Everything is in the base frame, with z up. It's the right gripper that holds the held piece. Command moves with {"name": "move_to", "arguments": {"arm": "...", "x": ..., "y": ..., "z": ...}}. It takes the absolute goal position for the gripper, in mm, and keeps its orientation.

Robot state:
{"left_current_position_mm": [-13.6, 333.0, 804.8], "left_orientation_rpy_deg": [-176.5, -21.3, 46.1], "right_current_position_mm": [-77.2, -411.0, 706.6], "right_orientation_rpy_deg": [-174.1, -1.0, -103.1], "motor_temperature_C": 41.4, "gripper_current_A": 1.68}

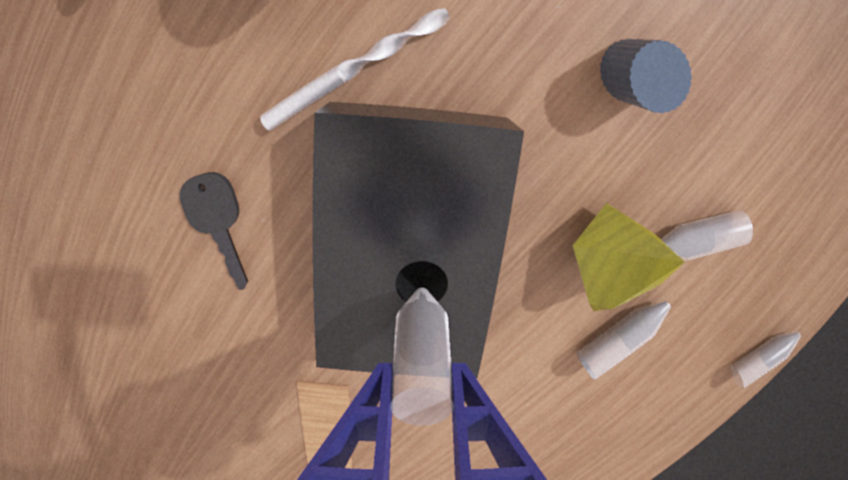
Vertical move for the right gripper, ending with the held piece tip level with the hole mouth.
{"name": "move_to", "arguments": {"arm": "right", "x": -77.2, "y": -411.0, "z": 699.0}}

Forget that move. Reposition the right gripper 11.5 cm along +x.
{"name": "move_to", "arguments": {"arm": "right", "x": 37.8, "y": -411.0, "z": 706.6}}
